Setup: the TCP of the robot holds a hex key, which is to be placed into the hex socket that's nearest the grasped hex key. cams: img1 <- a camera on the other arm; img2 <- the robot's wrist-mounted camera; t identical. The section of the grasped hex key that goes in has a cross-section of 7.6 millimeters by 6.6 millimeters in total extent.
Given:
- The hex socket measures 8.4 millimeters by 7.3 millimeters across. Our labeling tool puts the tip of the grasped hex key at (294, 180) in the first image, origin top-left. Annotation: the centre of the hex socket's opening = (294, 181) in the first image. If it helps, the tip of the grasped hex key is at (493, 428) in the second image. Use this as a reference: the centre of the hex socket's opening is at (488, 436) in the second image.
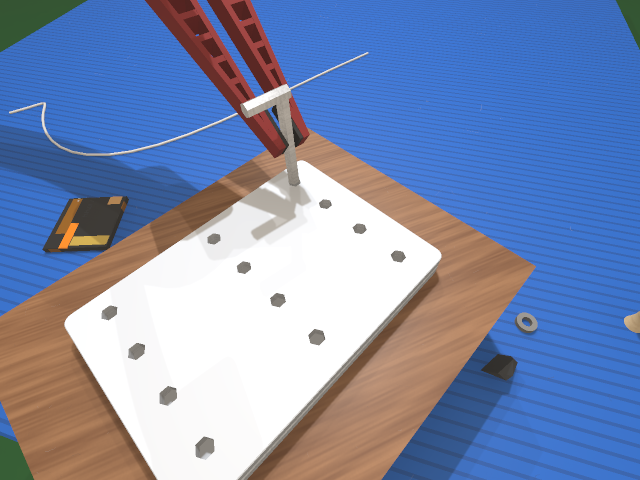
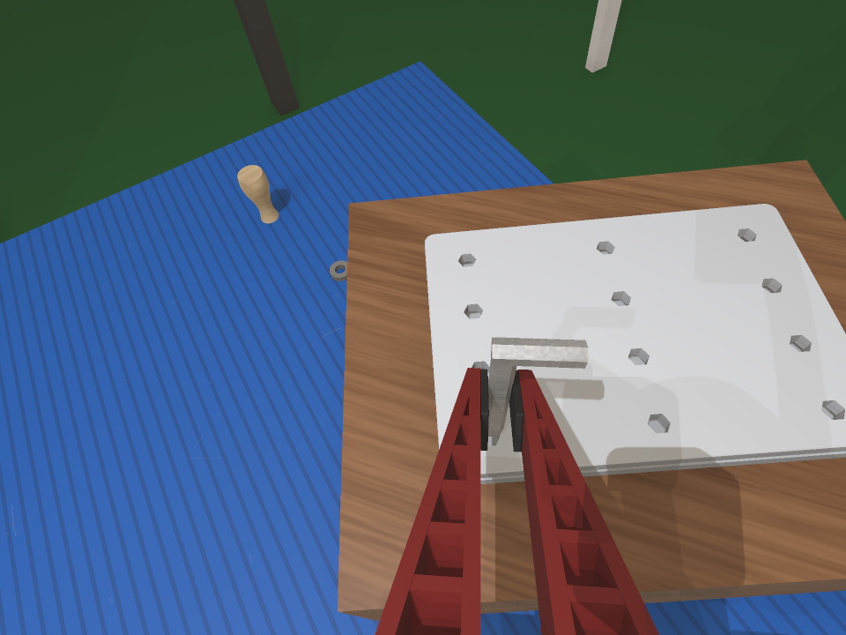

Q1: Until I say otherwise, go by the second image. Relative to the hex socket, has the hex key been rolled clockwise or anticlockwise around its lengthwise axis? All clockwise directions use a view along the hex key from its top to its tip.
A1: Clockwise

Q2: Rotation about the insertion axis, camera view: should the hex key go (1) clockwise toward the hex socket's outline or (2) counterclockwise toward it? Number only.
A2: 2

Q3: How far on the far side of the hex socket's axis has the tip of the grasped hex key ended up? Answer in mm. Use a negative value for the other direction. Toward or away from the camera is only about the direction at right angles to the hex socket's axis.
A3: 2.1

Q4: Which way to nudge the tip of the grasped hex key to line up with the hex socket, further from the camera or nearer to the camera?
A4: Nearer

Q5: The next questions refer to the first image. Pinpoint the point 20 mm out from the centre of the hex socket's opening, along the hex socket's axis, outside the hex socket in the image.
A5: (291, 157)

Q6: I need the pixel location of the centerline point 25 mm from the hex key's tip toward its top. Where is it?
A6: (289, 149)

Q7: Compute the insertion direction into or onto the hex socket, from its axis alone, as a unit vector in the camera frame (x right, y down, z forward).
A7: [0.02, 0.60, 0.80]

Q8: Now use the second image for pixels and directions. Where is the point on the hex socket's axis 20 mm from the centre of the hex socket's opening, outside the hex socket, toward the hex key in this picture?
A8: (490, 417)

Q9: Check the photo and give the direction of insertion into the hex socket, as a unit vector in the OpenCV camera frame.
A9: [0.08, 0.52, 0.85]

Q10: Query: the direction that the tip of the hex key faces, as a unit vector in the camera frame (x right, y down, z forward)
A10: [0.06, 0.52, 0.85]

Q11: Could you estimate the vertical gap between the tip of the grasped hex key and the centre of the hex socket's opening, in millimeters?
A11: 3.6

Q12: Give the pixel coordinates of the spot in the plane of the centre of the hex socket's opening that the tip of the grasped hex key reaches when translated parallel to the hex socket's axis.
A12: (492, 431)

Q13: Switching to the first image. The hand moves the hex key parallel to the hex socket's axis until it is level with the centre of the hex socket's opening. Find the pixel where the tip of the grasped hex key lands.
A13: (294, 184)
